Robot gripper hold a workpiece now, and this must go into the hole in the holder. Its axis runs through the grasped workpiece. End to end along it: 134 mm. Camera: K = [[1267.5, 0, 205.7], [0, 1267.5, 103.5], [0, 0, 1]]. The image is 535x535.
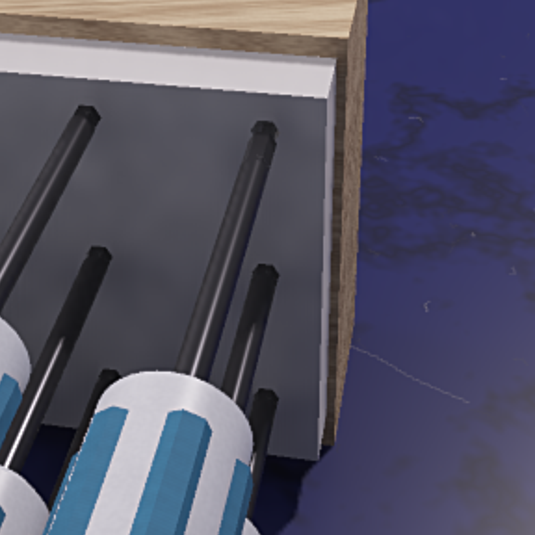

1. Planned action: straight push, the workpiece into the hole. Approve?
Yes. It's lined up and straight, so push it straight in.

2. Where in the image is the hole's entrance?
(265,132)

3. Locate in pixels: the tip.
(263,141)

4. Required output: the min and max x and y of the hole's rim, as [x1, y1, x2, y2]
[251, 120, 279, 143]

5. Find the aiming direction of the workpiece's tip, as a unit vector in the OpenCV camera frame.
[0.20, -0.51, 0.83]

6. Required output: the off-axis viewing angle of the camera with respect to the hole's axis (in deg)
34

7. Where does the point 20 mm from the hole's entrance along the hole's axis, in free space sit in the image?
(246,193)

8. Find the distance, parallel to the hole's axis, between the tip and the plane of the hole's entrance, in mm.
3 mm

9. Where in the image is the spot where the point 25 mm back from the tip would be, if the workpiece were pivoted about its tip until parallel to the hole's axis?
(238,221)

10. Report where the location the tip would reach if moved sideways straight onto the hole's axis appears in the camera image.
(262,141)

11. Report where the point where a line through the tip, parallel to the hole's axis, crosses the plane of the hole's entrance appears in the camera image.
(265,132)
